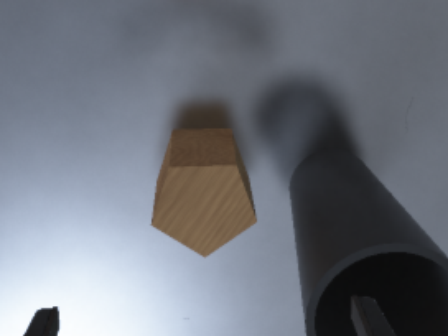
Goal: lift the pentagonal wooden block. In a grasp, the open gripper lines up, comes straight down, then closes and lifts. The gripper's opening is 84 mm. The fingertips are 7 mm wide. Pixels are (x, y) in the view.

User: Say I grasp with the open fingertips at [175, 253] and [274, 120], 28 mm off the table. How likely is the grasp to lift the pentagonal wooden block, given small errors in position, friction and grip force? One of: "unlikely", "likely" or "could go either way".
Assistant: likely
